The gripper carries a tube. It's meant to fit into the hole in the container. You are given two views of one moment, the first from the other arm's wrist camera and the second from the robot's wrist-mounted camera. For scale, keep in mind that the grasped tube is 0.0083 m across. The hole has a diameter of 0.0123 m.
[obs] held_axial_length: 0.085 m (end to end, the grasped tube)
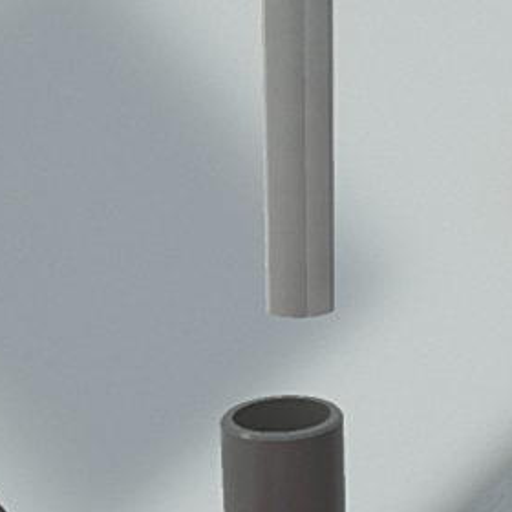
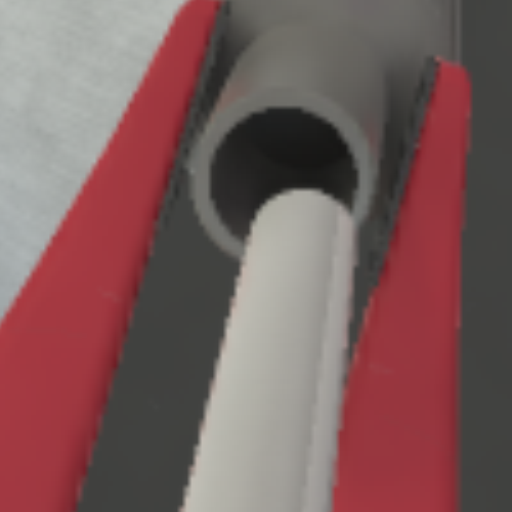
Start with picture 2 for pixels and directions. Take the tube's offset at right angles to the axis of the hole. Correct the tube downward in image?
No
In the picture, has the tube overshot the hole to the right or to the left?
It has overshot to the right.
